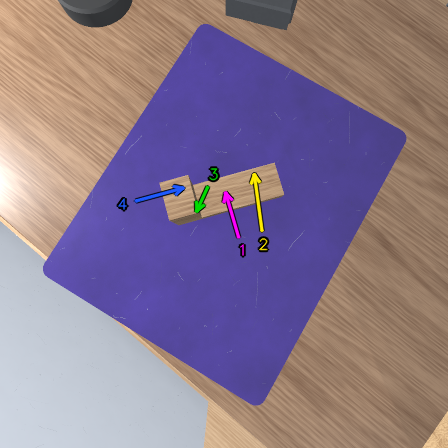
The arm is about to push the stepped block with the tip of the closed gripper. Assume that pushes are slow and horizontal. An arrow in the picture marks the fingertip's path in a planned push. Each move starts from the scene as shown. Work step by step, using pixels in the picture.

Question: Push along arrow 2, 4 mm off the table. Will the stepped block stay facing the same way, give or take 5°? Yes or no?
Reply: Center of mass: [208, 197]
Path: [262, 230] to [254, 174]
Looking along the push, its line passes 54 mm right of the center of mass.
Pushing on the right turns it counterclockwise.
Answer: No

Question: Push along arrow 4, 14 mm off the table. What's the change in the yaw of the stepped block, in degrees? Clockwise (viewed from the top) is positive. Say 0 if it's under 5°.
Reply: Center of mass: [208, 197]
Path: [136, 200] to [182, 188]
Looking along the push, its line passes 18 mm left of the center of mass.
Pushing on the left turns it clockwise.
Answer: 15
